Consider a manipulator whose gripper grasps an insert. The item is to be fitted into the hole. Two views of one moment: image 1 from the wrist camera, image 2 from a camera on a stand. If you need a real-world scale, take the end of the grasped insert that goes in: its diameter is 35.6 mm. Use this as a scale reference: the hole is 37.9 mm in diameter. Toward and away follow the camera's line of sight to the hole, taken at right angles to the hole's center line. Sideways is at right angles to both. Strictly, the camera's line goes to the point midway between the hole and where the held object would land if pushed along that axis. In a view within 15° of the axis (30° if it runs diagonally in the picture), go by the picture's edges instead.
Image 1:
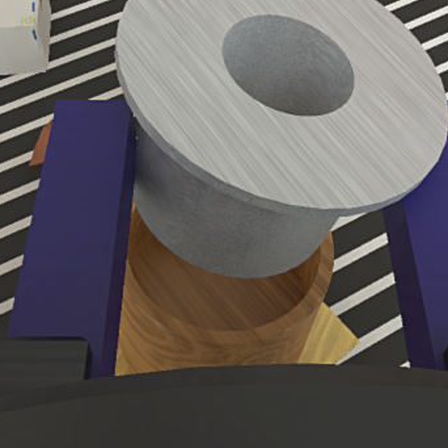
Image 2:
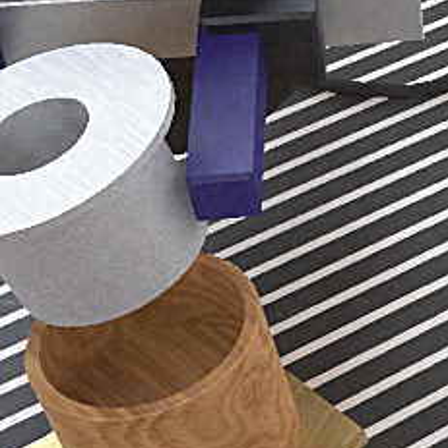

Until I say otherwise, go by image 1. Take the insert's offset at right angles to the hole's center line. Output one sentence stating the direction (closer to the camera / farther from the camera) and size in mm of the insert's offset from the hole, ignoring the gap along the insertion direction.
The insert is 1.4 mm closer to the camera.

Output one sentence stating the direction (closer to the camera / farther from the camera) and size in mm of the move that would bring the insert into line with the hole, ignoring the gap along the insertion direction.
Move it 1.4 mm farther from the camera.

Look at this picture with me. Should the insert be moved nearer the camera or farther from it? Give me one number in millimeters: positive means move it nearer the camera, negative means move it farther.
-1.4 mm

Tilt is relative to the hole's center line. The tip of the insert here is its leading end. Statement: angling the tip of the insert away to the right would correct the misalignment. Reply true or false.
true
